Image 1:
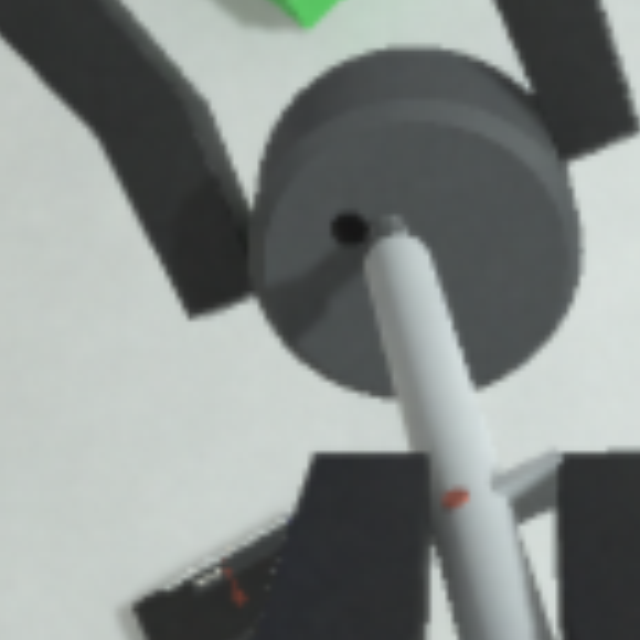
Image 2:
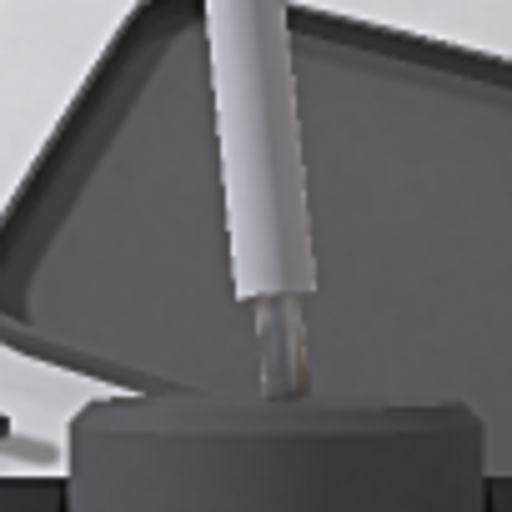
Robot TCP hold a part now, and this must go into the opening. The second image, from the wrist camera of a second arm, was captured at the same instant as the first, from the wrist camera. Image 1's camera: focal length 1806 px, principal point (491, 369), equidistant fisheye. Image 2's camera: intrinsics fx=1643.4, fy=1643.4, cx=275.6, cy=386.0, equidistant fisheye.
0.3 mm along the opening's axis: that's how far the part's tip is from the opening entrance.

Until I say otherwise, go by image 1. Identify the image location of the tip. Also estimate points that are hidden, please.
(387, 228)
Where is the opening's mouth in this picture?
(349, 229)
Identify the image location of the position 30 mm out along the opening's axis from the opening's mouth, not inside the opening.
(343, 380)
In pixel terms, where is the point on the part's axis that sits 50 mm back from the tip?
(468, 511)
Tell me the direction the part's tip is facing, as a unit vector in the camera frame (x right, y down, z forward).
[-0.17, -0.48, 0.86]
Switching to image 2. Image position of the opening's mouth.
(332, 403)
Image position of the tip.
(287, 398)
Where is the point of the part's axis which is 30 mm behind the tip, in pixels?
(247, 21)
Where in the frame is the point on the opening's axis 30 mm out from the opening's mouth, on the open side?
(331, 16)
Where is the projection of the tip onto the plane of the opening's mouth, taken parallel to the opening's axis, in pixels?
(287, 403)
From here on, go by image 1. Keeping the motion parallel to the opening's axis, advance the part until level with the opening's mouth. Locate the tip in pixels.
(387, 227)
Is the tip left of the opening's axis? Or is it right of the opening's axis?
right
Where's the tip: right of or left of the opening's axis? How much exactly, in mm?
right, 3.7 mm
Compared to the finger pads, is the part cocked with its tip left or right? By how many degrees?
left, 10 degrees
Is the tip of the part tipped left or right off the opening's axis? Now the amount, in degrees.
left, 7 degrees
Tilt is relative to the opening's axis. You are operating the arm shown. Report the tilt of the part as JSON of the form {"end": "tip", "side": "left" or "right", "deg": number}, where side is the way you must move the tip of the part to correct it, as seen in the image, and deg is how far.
{"end": "tip", "side": "right", "deg": 7}
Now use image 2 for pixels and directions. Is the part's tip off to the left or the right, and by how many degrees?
The right, 6°
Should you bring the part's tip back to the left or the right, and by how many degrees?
The left, 6°
